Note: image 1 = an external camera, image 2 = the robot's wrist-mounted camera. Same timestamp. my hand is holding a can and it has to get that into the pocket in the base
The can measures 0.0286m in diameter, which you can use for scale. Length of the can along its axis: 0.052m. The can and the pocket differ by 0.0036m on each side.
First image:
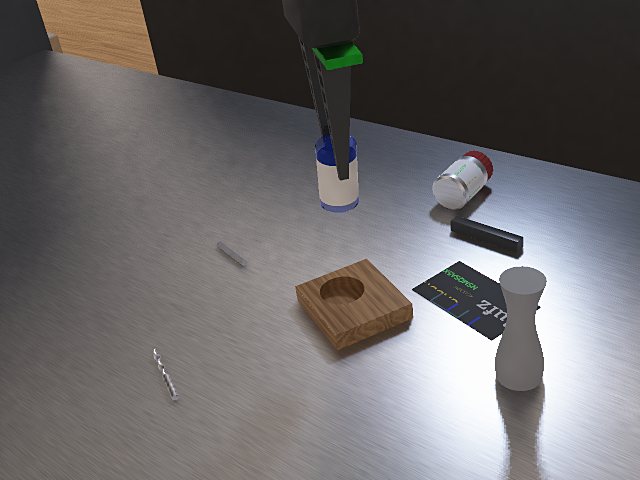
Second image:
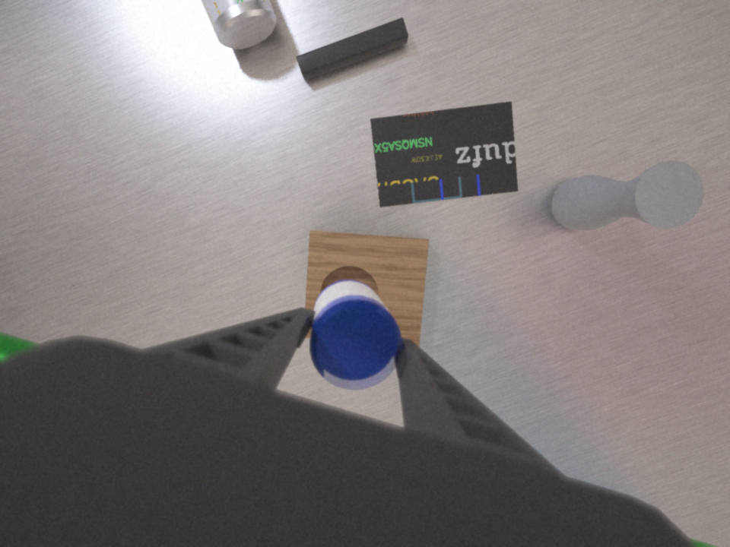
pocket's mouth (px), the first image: (342, 290)
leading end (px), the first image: (339, 203)
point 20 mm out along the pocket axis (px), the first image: (339, 269)
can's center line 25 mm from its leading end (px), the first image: (337, 174)
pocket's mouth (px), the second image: (349, 295)
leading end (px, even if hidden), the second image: (347, 312)
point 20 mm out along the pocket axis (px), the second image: (347, 300)
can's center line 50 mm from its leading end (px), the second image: (356, 345)
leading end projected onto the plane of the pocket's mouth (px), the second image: (353, 285)
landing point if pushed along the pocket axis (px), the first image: (349, 289)
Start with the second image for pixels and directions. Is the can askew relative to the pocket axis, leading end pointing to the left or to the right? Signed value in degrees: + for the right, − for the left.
-5
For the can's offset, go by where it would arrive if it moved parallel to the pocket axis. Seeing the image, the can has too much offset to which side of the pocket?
The right
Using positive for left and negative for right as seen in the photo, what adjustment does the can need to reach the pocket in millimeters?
+3 mm
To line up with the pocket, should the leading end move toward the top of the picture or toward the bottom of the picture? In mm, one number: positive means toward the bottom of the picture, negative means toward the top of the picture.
6
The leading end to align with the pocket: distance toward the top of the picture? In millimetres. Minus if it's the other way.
-6
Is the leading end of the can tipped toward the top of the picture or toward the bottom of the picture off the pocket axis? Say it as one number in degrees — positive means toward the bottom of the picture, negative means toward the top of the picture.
0
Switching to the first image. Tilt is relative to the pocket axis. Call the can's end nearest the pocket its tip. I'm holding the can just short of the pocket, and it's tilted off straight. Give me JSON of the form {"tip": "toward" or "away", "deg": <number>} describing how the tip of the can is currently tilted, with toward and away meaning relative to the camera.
{"tip": "away", "deg": 5}
